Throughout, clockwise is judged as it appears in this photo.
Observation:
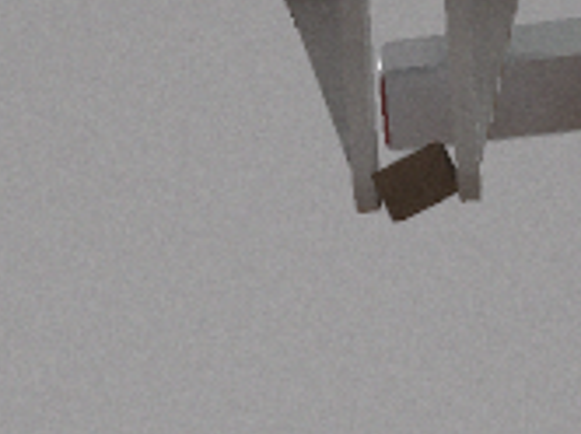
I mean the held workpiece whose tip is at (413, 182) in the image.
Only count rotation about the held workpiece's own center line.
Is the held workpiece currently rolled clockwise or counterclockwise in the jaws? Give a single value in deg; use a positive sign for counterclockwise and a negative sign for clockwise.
+21
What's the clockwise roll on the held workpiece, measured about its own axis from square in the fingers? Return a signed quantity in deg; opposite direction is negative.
-21
